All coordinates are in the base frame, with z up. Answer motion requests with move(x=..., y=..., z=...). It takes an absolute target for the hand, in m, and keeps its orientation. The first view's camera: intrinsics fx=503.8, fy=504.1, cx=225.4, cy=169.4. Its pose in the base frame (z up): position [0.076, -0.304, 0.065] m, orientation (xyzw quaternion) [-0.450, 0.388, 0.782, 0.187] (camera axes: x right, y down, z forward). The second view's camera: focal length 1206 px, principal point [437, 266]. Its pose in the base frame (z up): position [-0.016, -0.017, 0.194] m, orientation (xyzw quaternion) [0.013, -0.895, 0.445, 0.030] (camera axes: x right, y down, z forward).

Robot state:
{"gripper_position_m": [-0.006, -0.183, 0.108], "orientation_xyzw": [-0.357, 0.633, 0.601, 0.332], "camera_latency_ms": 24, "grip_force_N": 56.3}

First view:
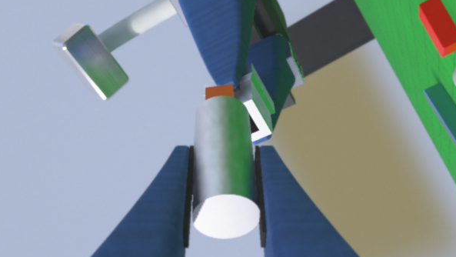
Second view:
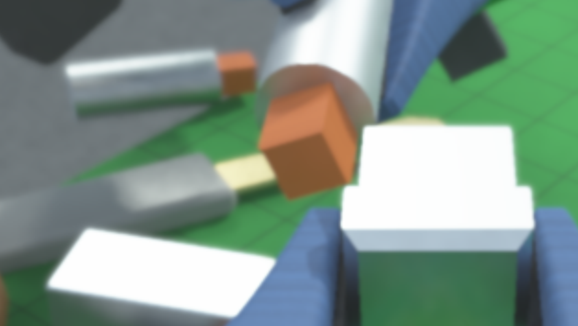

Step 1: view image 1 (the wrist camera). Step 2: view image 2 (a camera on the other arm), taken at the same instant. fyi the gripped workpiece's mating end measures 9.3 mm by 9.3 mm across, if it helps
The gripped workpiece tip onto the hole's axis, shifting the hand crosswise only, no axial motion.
move(x=-0.024, y=-0.183, z=0.110)
